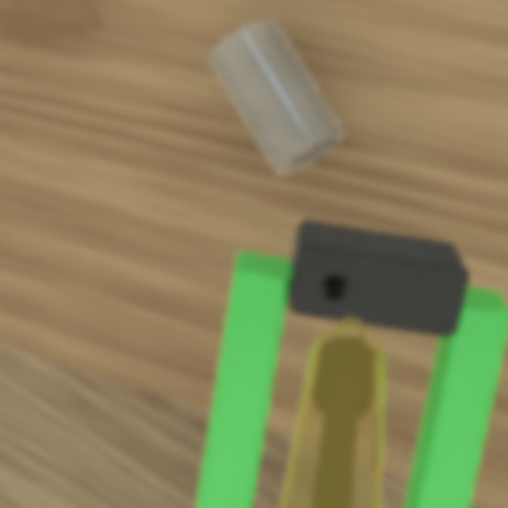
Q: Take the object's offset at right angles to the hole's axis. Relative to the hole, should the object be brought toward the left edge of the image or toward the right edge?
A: It should be brought toward the left edge.

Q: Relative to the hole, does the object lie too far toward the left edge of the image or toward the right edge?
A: It lies too far toward the right edge.

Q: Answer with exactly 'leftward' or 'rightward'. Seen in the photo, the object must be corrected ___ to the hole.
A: leftward

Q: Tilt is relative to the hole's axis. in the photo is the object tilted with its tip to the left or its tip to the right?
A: right

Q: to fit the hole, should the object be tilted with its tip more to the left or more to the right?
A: left

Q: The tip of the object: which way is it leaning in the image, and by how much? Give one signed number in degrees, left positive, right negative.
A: -5°

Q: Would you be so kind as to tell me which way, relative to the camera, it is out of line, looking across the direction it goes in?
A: Toward the camera
